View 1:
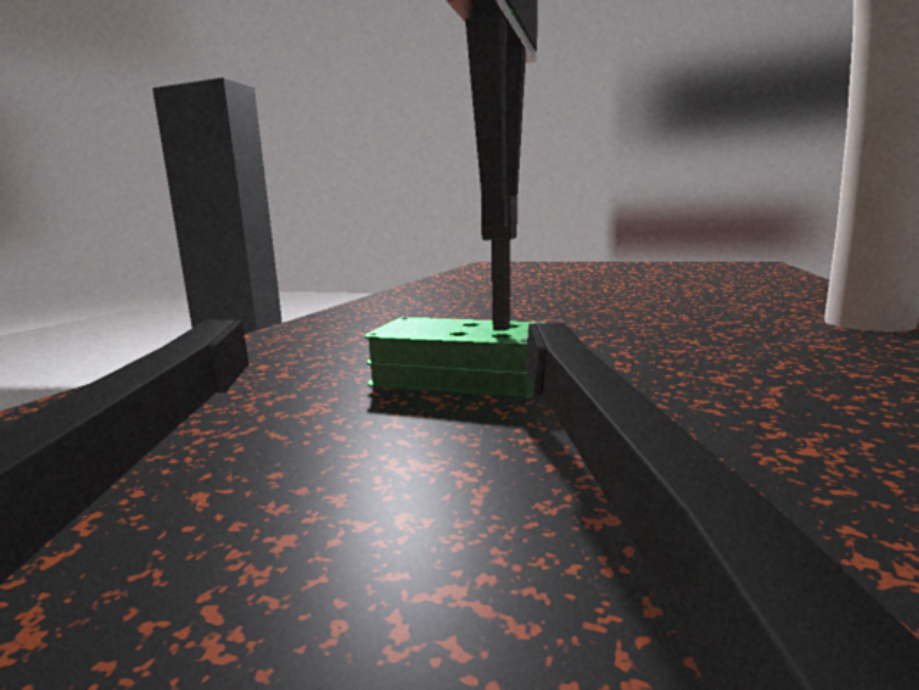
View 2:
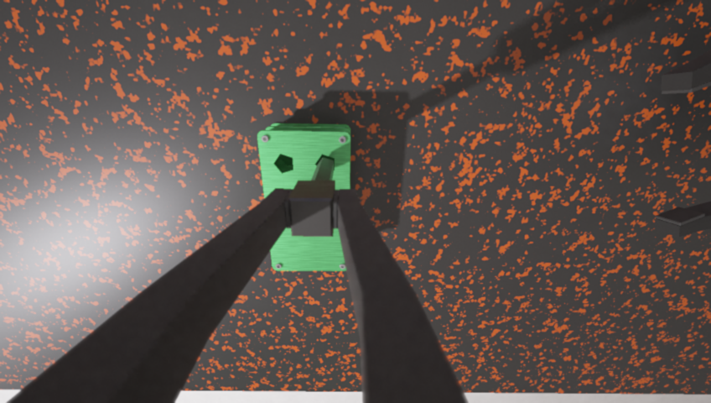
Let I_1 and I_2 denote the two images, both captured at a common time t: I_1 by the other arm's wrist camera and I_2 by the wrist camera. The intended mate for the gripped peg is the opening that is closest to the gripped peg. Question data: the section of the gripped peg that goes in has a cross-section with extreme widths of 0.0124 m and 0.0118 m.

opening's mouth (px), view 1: (501, 335)
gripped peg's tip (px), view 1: (500, 329)
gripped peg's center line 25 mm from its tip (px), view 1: (500, 291)
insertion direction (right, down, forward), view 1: [0.03, 0.97, 0.25]
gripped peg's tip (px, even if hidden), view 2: (326, 165)
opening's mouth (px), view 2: (325, 164)
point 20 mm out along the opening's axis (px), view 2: (323, 172)
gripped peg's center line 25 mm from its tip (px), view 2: (323, 177)
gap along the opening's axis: 4.2 mm
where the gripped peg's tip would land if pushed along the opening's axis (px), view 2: (326, 164)
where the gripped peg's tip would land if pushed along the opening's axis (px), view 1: (500, 335)
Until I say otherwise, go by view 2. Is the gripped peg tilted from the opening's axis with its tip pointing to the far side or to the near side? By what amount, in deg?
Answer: 0.0°
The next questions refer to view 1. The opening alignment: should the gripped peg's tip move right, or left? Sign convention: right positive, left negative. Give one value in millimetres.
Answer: 0.2
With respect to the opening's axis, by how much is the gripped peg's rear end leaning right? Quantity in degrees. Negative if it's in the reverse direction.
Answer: 0.0
